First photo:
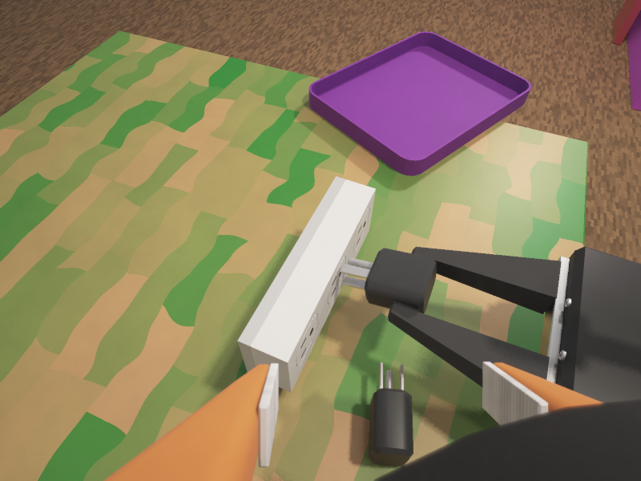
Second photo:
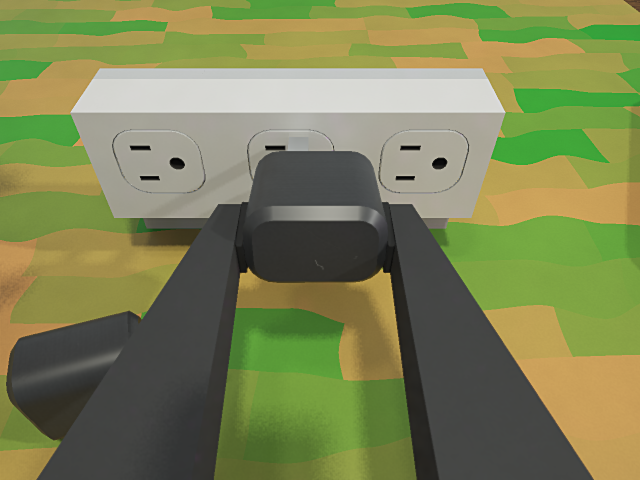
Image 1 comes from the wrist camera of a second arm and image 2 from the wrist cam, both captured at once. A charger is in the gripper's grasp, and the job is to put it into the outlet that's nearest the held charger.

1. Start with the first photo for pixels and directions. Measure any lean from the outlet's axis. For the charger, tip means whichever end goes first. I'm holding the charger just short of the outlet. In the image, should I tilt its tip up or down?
Up

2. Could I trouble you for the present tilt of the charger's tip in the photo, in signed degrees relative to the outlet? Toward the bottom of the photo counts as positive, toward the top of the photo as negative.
+6°

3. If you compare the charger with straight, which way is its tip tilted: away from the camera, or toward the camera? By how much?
Away from the camera, 9 degrees

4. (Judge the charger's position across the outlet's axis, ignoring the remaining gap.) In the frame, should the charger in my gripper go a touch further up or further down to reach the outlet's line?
down

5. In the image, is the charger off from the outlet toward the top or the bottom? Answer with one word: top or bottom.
top
